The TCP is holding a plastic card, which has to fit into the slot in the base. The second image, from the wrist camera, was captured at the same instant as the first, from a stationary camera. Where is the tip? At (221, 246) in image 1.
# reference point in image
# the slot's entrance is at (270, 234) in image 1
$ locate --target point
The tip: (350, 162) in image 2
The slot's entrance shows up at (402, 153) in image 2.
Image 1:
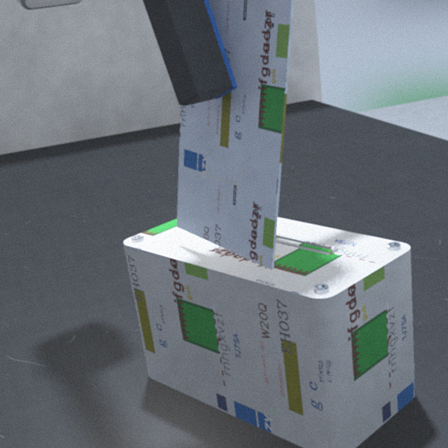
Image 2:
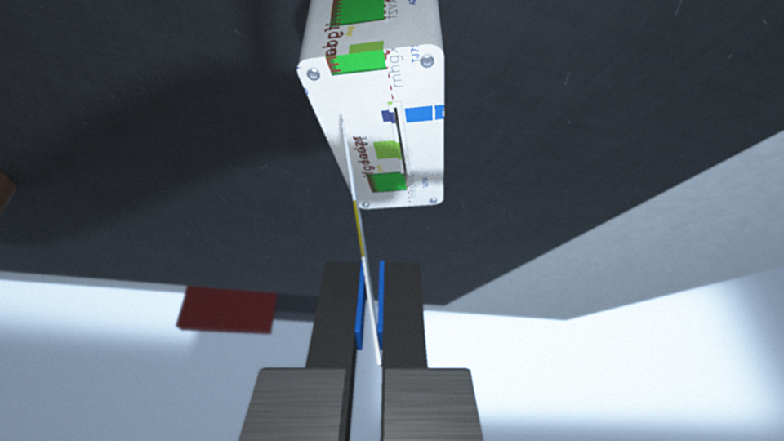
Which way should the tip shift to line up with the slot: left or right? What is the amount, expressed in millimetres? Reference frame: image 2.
right, 23.3 mm
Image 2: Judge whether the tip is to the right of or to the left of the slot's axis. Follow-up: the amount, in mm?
left, 23.3 mm
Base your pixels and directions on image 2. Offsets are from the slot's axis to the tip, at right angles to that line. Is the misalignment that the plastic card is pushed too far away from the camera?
Yes
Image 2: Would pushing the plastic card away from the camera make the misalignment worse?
Yes
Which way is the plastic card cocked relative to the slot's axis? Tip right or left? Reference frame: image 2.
left
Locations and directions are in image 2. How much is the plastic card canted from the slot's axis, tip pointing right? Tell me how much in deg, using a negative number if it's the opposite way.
-10
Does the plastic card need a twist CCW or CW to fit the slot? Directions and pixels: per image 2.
It needs an 8° twist CCW.
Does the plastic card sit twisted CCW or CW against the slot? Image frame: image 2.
It sits twisted 8° CW.
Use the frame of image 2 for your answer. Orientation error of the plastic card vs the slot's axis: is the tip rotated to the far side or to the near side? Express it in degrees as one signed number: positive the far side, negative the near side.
-3
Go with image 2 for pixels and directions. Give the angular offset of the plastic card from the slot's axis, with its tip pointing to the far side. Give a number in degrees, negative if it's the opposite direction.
-3
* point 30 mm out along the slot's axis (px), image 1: (261, 154)
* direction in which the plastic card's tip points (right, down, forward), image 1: [-0.08, 0.94, 0.32]
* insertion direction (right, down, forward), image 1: [0.09, 0.92, 0.39]
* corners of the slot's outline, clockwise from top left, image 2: (393, 109), (397, 108), (409, 185), (406, 185)
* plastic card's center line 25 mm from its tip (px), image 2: (358, 211)
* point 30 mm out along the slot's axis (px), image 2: (403, 211)
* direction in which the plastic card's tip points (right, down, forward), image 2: [-0.18, -0.90, 0.41]
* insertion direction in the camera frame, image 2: [0.00, -0.89, 0.46]
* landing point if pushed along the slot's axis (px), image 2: (350, 156)
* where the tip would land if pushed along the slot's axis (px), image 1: (223, 256)
